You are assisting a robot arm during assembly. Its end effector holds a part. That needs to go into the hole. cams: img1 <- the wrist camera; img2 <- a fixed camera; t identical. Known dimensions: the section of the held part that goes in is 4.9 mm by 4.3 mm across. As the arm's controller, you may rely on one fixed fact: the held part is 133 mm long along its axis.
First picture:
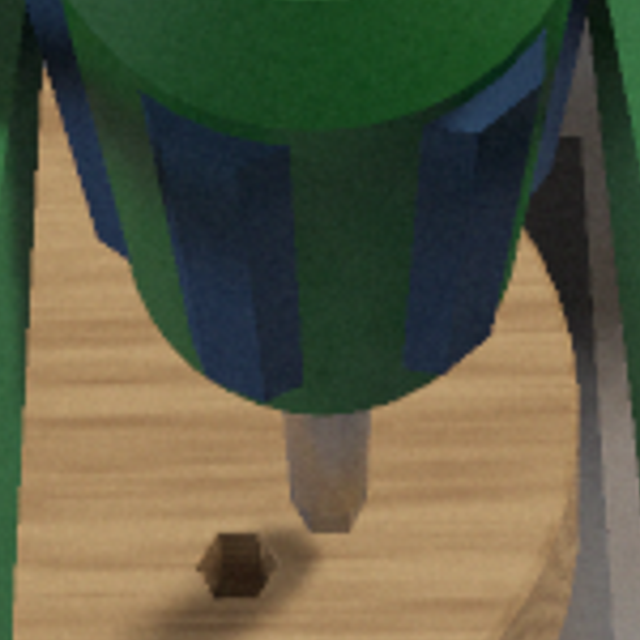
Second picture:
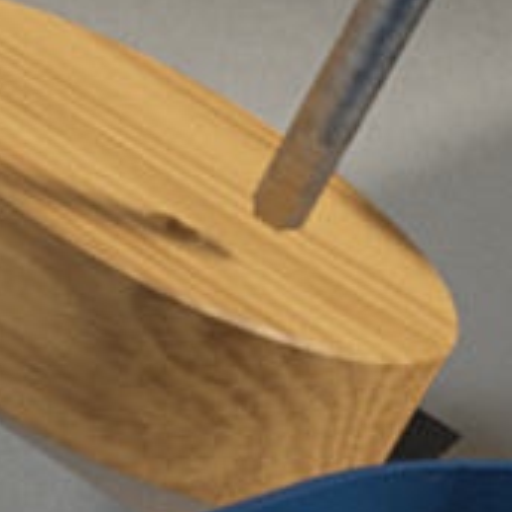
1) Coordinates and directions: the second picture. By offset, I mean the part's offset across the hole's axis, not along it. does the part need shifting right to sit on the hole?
no
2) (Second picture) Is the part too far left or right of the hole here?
right
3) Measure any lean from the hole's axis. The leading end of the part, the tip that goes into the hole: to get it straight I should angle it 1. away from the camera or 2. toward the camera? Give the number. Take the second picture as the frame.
2
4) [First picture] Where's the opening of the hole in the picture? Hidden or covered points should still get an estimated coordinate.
(237, 564)
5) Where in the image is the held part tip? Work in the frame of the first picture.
(329, 500)
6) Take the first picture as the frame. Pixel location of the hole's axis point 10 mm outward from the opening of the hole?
(226, 487)
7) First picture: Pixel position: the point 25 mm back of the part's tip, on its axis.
(327, 435)
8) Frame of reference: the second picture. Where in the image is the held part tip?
(275, 214)
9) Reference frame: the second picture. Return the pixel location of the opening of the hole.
(177, 226)
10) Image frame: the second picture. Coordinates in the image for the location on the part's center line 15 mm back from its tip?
(349, 81)
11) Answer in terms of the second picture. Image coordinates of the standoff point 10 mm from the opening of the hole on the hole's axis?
(235, 123)
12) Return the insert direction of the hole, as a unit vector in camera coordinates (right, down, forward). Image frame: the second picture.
[-0.47, 0.82, 0.32]
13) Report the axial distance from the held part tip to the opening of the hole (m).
0.0048
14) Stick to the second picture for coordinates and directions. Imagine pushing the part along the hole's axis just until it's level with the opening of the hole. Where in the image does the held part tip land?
(247, 263)
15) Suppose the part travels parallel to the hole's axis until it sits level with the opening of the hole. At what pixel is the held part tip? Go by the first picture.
(332, 536)
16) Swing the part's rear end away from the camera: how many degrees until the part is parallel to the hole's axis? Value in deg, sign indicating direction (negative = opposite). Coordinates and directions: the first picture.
20
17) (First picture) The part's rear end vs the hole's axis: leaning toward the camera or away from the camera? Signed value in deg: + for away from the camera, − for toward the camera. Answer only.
-20
